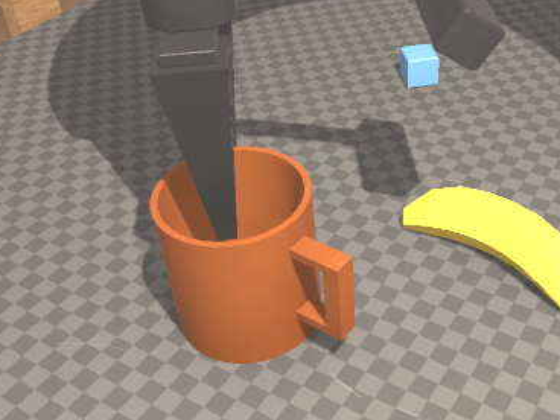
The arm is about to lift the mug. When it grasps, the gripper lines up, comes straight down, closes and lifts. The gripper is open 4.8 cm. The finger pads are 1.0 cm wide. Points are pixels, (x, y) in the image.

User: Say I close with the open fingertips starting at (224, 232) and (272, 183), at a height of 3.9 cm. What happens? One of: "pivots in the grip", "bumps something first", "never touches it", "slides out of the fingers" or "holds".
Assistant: holds
